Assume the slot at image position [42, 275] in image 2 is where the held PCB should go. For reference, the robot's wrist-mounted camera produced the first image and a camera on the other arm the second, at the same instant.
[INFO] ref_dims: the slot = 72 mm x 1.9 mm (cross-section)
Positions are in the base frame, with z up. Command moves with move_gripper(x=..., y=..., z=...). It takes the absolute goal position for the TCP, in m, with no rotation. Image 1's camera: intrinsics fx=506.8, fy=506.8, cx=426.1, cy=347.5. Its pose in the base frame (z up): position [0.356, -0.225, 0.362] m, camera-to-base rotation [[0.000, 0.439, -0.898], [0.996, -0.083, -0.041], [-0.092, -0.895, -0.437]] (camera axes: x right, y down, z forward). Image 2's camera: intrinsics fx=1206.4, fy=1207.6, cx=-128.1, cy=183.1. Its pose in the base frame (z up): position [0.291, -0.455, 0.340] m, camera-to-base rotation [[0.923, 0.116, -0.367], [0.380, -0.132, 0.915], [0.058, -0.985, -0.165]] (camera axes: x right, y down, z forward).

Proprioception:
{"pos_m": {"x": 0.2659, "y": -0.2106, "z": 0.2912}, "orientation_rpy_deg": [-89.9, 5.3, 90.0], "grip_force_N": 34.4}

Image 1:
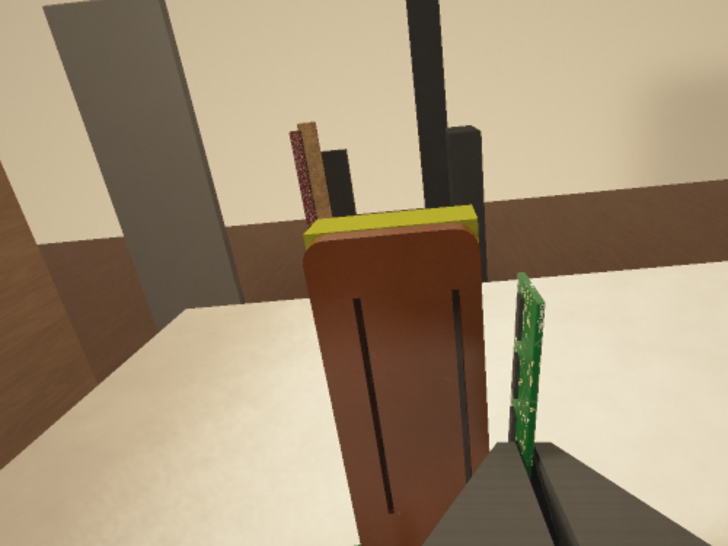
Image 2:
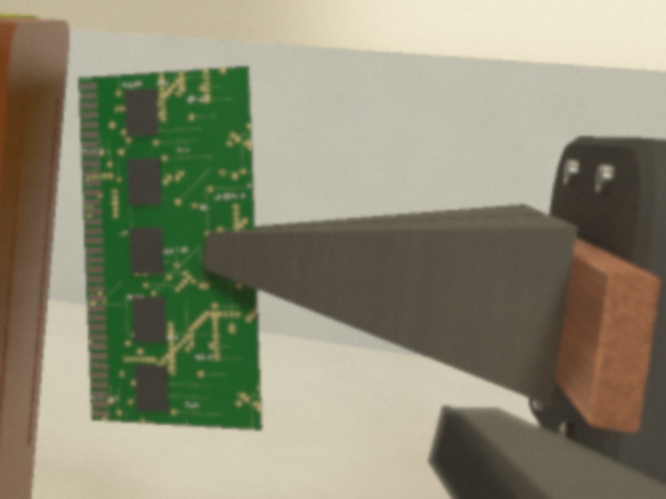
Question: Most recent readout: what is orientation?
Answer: [-89.9, 5.3, 90.0]

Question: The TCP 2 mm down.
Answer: move_gripper(x=0.2659, y=-0.2106, z=0.2892)
